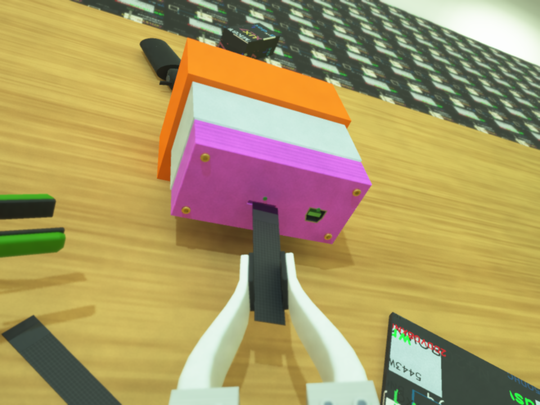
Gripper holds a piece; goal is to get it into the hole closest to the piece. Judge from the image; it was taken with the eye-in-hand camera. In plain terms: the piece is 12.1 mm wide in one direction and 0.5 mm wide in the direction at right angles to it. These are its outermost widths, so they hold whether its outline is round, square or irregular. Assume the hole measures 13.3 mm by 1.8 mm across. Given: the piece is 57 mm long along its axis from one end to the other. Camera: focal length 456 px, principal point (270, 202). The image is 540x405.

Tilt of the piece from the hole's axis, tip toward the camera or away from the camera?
toward
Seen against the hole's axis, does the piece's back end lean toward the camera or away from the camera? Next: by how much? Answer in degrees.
away, 5.3°
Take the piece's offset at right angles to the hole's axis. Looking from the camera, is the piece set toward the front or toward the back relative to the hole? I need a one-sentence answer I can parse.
It is set toward the front.
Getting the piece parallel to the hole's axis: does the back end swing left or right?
right
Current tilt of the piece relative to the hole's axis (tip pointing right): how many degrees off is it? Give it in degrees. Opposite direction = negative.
+6.6
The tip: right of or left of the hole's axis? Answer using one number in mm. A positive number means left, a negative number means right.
-1.4
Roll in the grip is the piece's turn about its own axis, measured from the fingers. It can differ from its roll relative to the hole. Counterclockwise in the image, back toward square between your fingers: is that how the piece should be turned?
Yes
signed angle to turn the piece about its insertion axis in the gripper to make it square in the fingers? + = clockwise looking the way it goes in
-23.2°
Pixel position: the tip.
(265, 205)
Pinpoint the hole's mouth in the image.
(261, 204)
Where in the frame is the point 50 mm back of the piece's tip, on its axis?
(269, 305)
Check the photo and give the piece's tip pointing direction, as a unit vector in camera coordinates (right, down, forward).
[-0.04, -0.74, 0.67]
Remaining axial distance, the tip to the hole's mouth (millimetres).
3.3 mm
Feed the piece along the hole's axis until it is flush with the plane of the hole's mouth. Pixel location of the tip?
(264, 200)
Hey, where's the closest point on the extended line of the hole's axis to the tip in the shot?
(262, 209)
